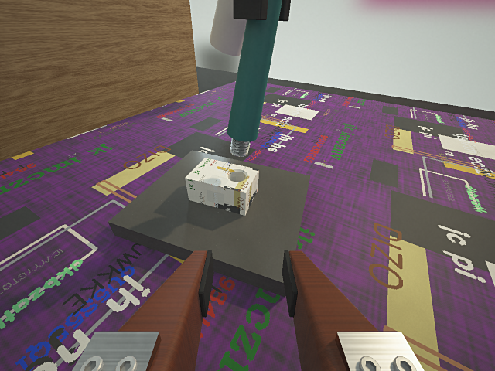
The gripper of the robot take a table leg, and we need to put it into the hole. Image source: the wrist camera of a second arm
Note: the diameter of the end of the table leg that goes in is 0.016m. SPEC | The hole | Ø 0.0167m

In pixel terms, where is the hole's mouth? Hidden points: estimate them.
[237, 175]
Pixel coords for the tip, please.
[238, 152]
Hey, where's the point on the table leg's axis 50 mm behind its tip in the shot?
[249, 92]
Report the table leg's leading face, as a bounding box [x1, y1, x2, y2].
[230, 148, 247, 156]
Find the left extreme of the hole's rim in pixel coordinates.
[227, 175]
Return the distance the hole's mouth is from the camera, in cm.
19.6 cm
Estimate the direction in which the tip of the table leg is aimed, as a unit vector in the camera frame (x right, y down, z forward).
[-0.18, 0.80, 0.57]
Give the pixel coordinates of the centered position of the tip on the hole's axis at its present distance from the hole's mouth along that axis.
[237, 153]
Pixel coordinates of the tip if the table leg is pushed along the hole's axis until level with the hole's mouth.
[238, 173]
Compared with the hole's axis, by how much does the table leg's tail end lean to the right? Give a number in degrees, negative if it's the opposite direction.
8.6
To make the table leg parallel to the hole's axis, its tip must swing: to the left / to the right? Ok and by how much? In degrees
right, 8.6 degrees
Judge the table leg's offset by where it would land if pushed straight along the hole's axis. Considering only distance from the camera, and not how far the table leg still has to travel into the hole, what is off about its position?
It is too far from the camera
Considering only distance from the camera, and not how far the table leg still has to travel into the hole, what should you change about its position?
Move it closer to the camera
